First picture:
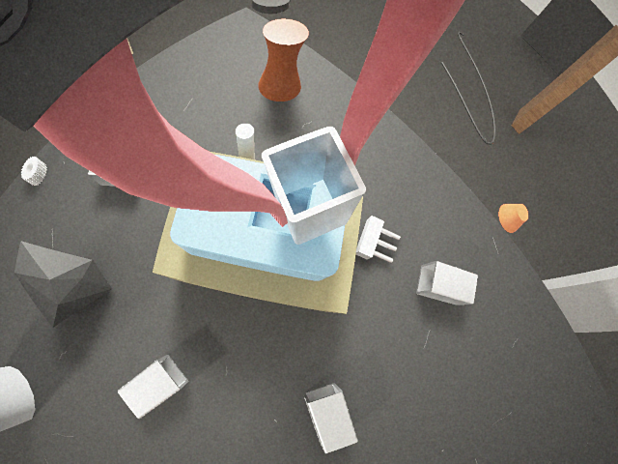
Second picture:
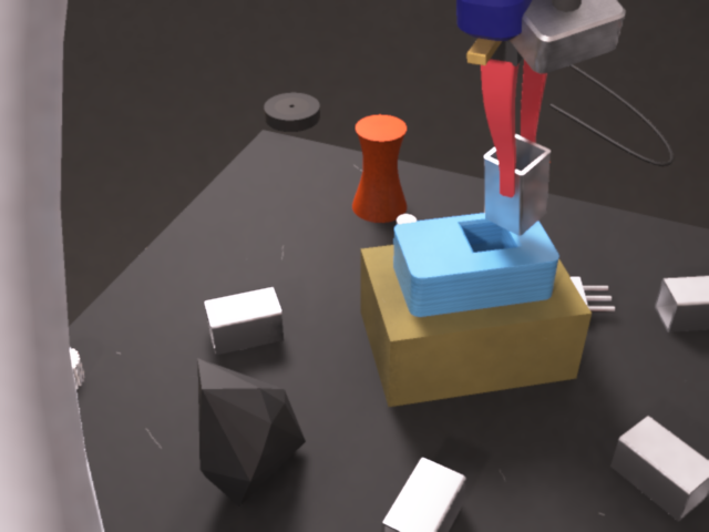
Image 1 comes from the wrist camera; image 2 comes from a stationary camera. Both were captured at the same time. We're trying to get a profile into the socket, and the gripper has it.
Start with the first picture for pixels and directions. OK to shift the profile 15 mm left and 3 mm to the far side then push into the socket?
No. Swing the profile's back end 7° right and 5° to the far side, pivoting on its leading end. Roll it 34° clockwise, as seen from its back end. Then make that move, and slide it straight in.

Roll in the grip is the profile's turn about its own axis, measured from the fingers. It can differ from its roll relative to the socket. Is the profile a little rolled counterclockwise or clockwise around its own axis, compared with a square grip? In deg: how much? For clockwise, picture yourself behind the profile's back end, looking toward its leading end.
18° clockwise
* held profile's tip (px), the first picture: (311,208)
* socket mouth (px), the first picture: (283,205)
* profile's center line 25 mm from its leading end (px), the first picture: (311,193)
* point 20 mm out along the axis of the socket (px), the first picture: (285,192)
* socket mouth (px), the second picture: (489,234)
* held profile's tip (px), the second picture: (515,214)
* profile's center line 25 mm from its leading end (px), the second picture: (516,185)
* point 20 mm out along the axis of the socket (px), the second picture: (492,210)
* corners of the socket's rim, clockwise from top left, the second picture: (460,223), (503,218), (518,245), (474,250)
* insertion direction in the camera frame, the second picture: [0.00, 0.77, 0.64]
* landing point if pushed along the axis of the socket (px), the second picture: (512,235)
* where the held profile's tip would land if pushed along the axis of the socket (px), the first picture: (306,218)

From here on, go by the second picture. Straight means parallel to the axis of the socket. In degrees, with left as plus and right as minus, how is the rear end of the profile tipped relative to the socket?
+5°

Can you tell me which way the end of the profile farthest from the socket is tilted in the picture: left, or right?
Left
